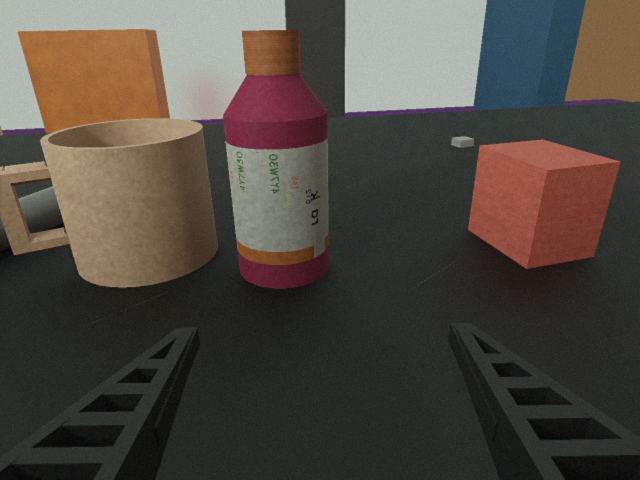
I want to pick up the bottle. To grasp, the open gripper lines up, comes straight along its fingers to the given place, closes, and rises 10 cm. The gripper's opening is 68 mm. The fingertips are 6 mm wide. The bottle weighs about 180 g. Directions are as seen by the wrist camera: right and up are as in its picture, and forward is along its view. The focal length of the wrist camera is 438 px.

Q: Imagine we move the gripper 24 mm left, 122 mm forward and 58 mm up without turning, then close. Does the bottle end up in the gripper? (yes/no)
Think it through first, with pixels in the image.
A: Open fingertips: [216, 182] and [340, 180]
Their height above the table: 55 mm
Way in: clear.
The fingers overlap it by 22 mm from their tips.
Width at the pads: 52 mm
Once gripped, the pads press on it about 10° from head-on.
Weight: about 180 g
Center of mass: [279, 179]
The pads can hold that.
Answer: yes

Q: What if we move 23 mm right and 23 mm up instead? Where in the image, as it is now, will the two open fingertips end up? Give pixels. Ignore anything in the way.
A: [283, 251] and [533, 247]

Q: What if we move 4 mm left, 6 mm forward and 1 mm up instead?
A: [192, 326] and [430, 322]

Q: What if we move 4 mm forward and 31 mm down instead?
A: [203, 442] and [444, 438]

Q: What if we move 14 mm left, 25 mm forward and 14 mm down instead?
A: [175, 361] and [382, 358]

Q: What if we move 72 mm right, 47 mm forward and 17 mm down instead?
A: [423, 353] and [603, 350]

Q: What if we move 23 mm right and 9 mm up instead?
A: [285, 301] and [535, 297]

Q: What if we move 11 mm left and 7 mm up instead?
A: [159, 308] and [409, 304]
